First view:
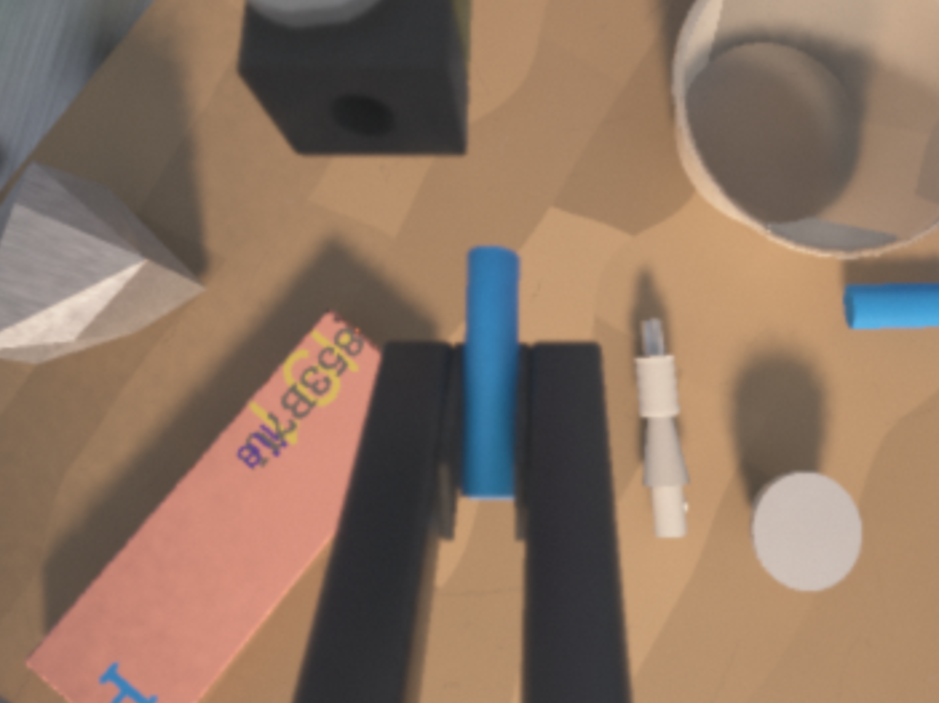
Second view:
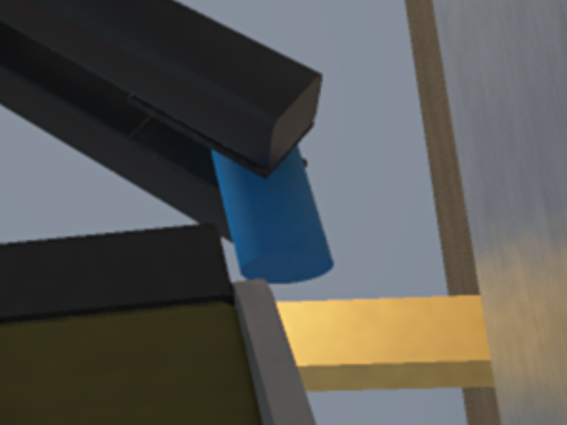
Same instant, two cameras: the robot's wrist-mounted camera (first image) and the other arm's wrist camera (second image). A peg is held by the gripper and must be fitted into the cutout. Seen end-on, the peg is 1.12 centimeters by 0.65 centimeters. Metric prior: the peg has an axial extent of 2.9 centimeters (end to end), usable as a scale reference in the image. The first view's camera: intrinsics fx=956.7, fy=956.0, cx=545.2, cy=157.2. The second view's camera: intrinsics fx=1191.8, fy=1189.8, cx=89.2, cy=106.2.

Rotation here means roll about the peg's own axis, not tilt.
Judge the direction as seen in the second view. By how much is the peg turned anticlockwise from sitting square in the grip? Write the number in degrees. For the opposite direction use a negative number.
-6

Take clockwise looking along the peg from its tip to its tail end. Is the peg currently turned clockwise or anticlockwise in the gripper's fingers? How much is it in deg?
clockwise, 6°

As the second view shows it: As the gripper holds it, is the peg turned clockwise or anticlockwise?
clockwise

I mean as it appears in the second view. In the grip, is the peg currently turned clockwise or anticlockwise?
clockwise
